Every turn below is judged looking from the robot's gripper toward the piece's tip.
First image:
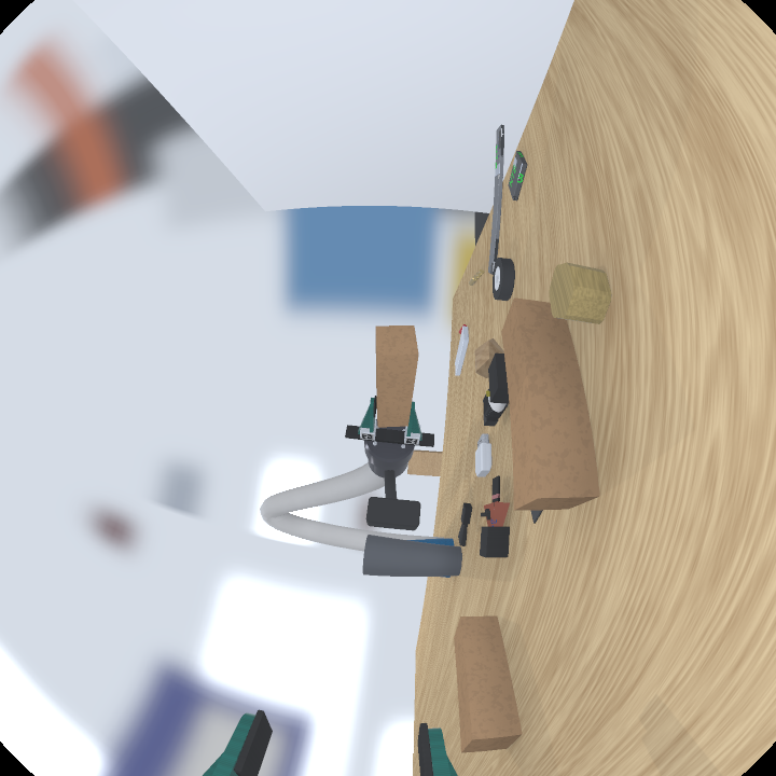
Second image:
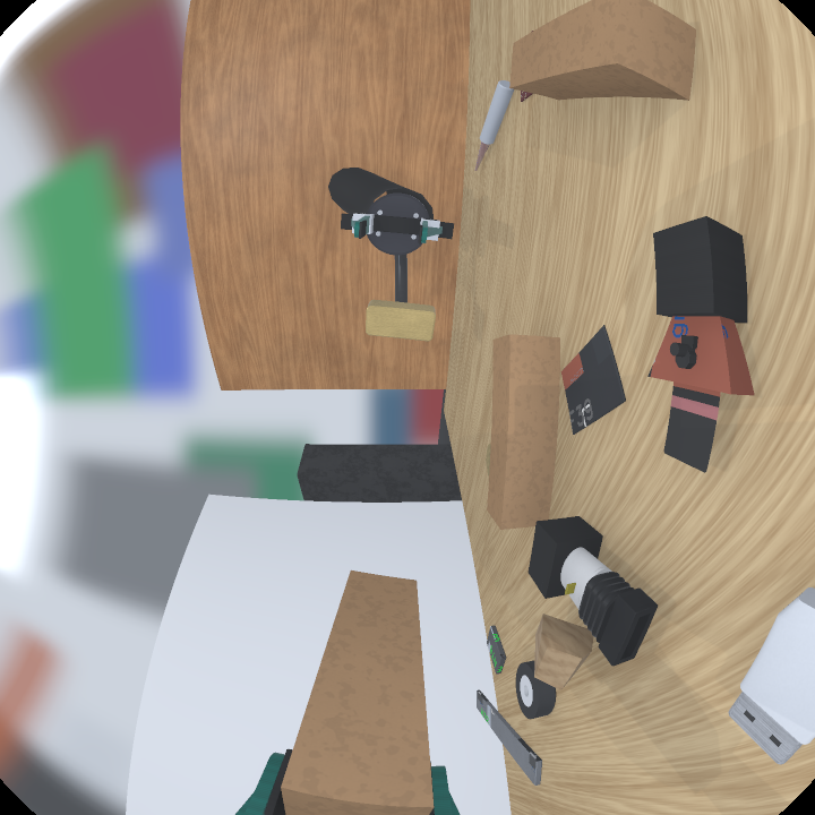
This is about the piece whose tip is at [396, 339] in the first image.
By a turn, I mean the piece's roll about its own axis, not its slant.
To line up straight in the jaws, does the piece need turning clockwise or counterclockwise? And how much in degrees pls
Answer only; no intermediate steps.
Counterclockwise, 9°
